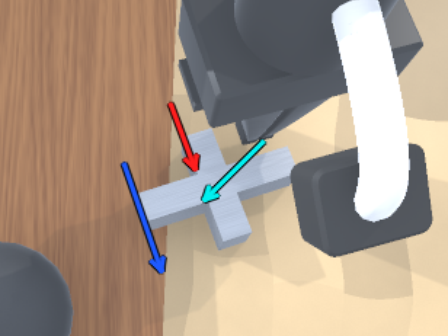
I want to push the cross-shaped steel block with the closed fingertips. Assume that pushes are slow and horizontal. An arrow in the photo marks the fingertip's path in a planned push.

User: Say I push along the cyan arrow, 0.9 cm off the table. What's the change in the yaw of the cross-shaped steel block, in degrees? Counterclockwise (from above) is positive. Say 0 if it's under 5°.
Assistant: 0
